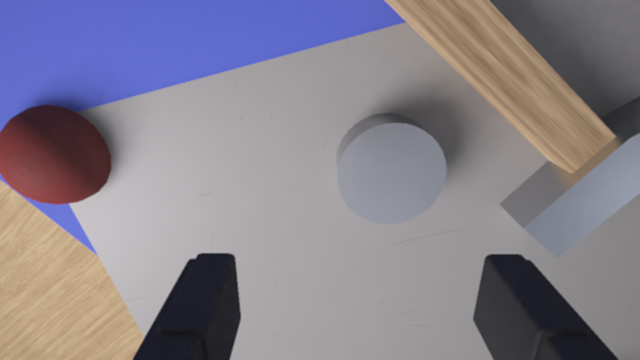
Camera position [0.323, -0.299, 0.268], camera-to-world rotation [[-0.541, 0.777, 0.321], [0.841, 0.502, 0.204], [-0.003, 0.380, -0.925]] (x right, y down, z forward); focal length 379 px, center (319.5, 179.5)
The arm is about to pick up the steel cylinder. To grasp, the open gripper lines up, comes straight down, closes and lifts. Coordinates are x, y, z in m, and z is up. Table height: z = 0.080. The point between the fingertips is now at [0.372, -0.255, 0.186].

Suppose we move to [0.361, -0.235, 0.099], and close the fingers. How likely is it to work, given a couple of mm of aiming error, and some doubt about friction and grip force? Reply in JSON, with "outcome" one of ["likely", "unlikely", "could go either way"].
{"outcome": "could go either way"}
